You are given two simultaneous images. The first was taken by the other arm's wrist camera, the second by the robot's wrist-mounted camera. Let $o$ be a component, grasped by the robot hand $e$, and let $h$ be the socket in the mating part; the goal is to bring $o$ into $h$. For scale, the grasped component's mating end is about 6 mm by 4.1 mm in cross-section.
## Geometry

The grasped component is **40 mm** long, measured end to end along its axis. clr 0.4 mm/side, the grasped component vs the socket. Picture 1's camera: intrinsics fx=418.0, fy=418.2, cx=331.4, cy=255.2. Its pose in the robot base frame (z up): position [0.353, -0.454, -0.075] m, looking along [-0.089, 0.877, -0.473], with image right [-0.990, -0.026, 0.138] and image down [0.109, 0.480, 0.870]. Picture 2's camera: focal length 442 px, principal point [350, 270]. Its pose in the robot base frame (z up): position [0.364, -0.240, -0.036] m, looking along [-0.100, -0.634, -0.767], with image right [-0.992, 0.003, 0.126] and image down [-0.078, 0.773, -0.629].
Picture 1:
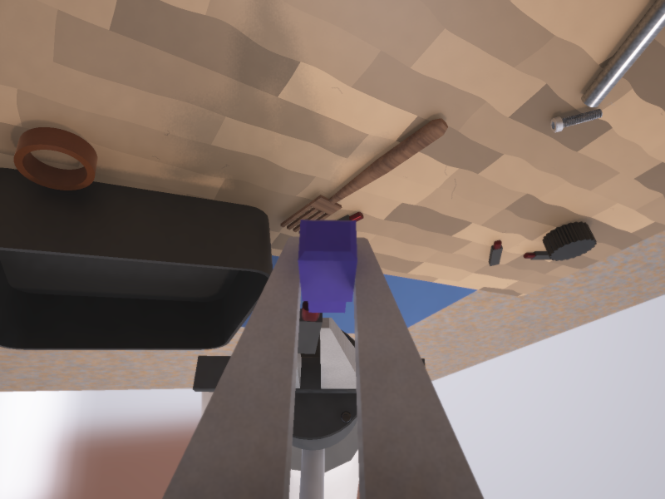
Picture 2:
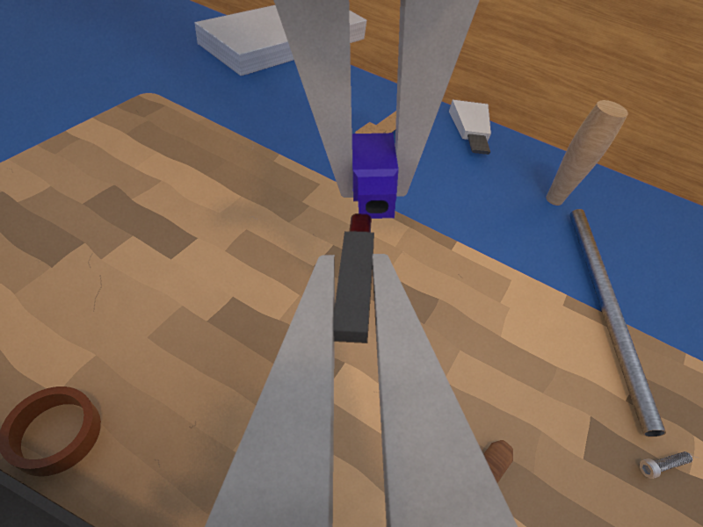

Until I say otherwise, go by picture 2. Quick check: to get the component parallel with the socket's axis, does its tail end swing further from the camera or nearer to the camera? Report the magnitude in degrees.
nearer, 1 degree
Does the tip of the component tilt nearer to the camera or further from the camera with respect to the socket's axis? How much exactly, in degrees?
nearer, 1 degree
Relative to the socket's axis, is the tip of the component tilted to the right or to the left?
right
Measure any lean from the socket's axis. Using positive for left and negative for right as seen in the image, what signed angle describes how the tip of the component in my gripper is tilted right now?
-5°
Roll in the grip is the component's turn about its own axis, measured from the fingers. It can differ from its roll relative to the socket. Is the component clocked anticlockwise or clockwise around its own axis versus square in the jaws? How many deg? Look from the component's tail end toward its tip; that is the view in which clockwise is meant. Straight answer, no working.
0 degrees
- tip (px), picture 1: [311, 305]
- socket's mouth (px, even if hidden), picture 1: [327, 299]
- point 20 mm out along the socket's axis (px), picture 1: [326, 325]
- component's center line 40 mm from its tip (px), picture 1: [305, 347]
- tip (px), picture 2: [361, 218]
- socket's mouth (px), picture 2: [377, 206]
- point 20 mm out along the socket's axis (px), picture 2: [381, 254]
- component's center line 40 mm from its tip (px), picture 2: [349, 336]
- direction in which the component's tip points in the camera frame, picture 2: [0.08, -0.74, 0.67]
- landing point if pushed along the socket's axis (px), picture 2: [360, 208]
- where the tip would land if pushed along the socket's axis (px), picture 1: [311, 298]
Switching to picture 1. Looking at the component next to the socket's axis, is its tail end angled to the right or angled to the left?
left
